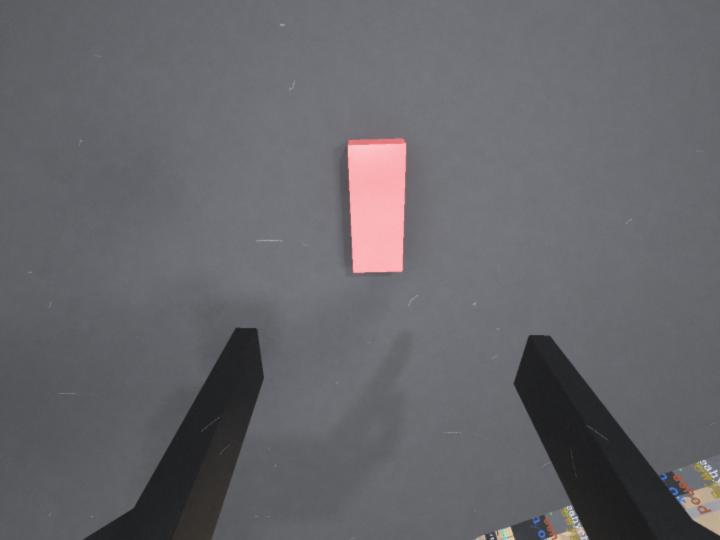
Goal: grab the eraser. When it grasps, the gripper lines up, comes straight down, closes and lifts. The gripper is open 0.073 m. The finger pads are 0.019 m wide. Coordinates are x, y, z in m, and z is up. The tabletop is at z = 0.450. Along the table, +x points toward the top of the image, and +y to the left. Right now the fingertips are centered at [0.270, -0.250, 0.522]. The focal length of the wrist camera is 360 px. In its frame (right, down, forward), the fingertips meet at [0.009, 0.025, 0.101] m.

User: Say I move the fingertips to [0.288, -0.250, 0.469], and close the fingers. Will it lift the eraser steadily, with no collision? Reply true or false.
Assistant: false

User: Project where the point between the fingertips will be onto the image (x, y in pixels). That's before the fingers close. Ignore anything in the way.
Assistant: [382, 227]

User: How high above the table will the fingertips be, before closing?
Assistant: 0.019 m
